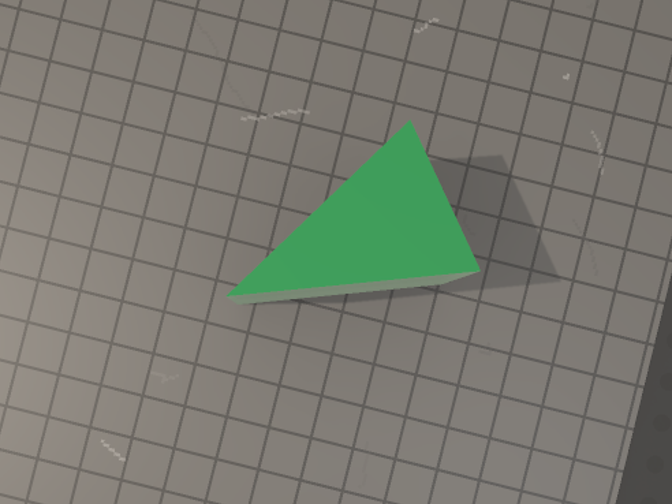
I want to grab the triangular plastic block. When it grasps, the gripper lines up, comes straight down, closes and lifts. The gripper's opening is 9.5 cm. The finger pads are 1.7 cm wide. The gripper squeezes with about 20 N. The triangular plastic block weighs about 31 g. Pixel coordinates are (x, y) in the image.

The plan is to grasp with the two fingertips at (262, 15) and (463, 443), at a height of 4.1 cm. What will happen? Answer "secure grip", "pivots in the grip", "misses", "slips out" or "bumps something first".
secure grip
